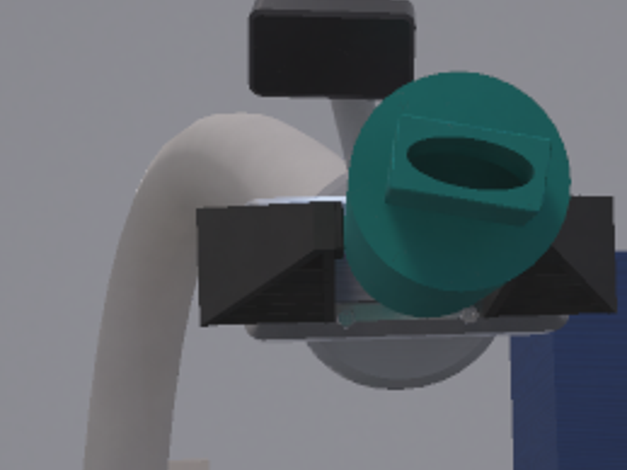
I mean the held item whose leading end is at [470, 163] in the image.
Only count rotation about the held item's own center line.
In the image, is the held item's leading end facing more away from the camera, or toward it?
toward
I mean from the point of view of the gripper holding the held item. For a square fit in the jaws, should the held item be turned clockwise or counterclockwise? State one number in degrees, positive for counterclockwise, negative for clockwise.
-11
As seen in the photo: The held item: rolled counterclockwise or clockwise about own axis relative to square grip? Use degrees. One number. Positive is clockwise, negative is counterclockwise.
+11
